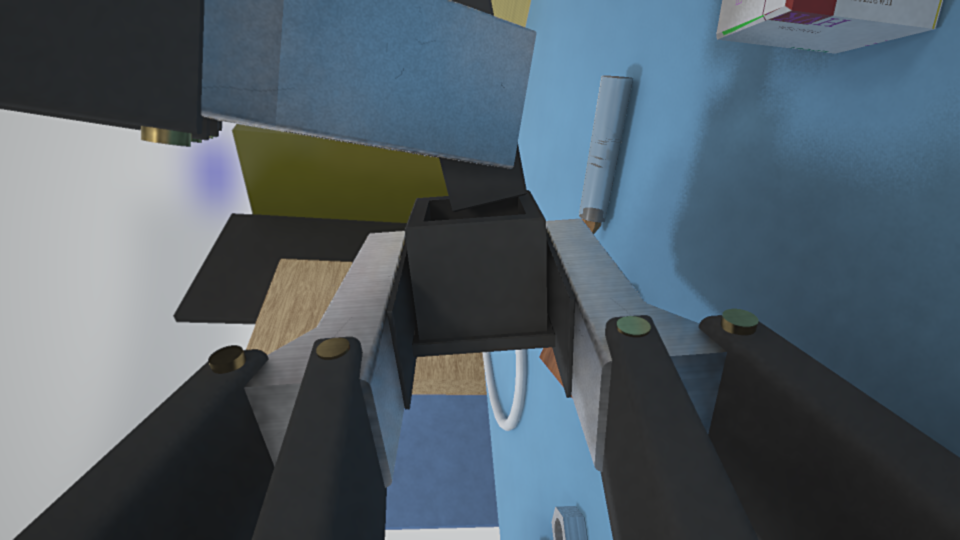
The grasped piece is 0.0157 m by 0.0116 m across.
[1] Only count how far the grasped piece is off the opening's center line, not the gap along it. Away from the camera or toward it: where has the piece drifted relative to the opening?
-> Away from it
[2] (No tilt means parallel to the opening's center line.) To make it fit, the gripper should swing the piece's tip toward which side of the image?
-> Left
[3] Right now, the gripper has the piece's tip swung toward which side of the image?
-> Right
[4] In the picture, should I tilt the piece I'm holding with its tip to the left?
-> Yes
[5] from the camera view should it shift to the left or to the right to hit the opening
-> to the left
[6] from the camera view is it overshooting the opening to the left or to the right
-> to the right
